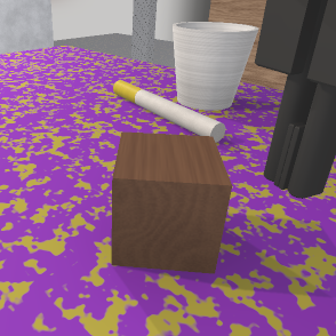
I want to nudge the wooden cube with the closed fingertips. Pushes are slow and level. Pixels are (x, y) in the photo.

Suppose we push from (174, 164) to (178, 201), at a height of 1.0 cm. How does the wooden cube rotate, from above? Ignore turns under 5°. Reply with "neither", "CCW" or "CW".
CW
